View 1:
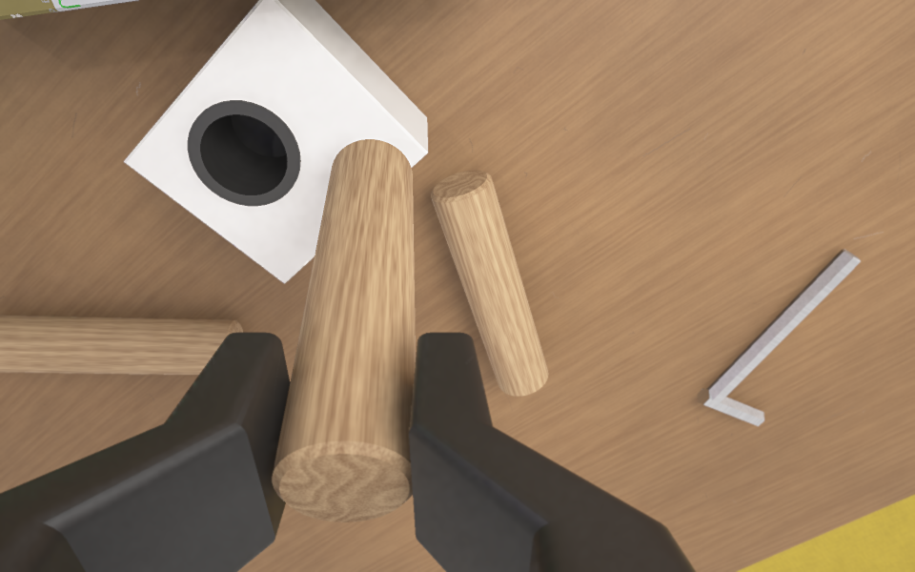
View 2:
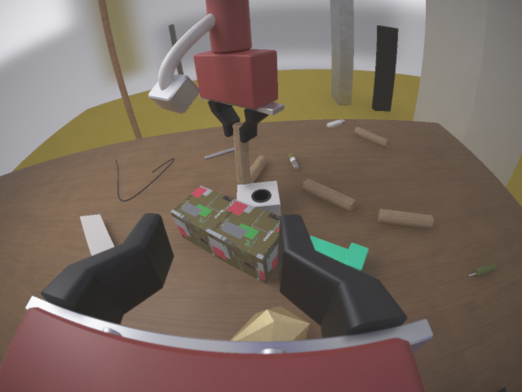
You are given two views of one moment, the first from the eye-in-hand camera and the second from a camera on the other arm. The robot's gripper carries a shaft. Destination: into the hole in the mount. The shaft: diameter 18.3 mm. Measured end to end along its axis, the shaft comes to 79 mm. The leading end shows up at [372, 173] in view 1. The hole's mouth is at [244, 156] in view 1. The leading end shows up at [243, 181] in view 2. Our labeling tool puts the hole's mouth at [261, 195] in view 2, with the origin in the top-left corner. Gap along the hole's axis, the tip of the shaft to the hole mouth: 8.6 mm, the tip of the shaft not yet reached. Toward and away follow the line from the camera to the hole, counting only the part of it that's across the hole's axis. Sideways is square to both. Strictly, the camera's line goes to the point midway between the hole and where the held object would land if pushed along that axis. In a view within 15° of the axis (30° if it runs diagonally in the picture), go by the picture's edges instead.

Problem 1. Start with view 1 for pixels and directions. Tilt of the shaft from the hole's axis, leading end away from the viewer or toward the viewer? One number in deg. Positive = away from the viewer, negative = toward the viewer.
-6.5
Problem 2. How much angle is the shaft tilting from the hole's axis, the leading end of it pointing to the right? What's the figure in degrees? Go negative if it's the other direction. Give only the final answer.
-4.6
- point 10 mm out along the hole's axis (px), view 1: [233, 172]
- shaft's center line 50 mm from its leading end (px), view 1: [359, 328]
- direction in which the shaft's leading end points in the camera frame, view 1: [-0.07, -0.65, 0.76]
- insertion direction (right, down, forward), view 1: [-0.05, -0.54, 0.84]
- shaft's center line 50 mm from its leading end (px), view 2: [241, 146]
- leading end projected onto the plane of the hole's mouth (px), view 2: [244, 186]
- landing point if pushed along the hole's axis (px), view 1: [374, 160]
